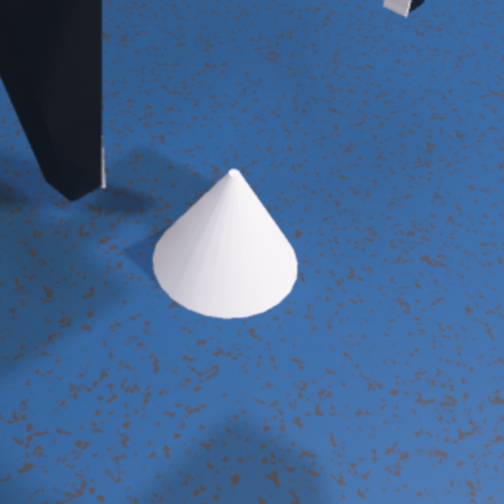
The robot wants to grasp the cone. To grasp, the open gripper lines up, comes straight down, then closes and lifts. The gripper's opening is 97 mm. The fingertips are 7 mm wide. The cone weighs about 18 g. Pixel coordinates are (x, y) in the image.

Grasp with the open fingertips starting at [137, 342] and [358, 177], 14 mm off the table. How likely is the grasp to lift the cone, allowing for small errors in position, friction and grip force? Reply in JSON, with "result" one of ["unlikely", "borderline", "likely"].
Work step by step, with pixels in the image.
Way in: clear.
The fingers overlap it by 10 mm from their tips.
They meet a corner or a slope.
That's too steep for friction to hold.
Answer: {"result": "unlikely"}
